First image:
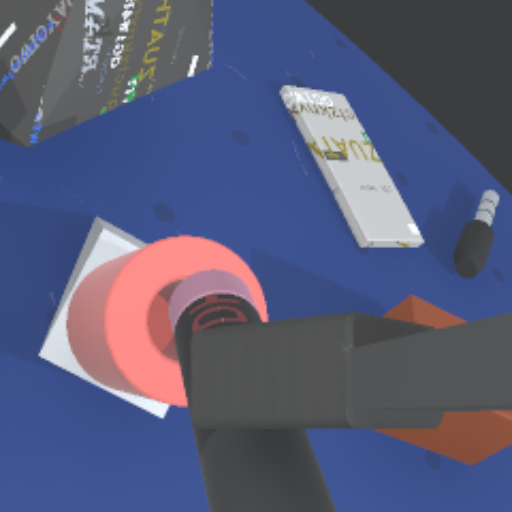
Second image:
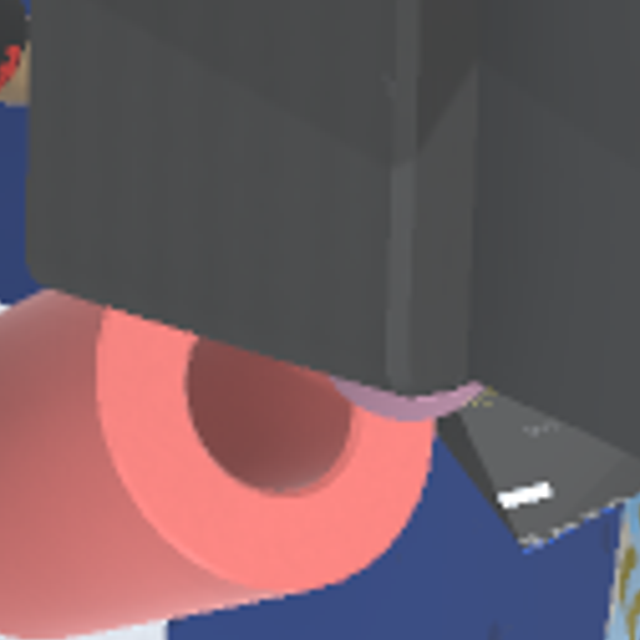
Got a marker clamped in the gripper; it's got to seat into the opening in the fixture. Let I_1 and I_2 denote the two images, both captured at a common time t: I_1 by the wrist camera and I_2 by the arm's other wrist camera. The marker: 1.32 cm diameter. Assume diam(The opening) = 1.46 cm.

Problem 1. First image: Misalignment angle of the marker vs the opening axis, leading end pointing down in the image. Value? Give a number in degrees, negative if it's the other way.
-27.6
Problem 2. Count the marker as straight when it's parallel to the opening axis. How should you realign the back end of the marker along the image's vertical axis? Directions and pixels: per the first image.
Tilt it up
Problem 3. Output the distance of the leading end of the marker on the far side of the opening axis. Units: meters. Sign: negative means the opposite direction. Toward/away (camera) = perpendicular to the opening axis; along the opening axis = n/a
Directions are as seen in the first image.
-0.0008
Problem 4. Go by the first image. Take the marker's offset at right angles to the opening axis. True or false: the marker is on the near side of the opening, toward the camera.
True
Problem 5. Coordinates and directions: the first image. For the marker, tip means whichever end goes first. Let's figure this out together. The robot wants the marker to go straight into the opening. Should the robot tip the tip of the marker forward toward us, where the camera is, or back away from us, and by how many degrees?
Forward toward us, 12.6 degrees.
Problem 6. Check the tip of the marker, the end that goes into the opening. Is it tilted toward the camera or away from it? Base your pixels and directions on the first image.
Away from it
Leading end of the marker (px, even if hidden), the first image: (210, 305)
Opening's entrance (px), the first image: (189, 320)
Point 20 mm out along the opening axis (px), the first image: (229, 318)
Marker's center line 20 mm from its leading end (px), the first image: (230, 370)
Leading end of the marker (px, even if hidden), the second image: (407, 331)
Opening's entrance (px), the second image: (275, 394)
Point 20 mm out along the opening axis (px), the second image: (441, 332)
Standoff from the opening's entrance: 0.0140 m
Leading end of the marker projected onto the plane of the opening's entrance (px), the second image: (295, 374)
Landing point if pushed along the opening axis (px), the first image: (183, 307)
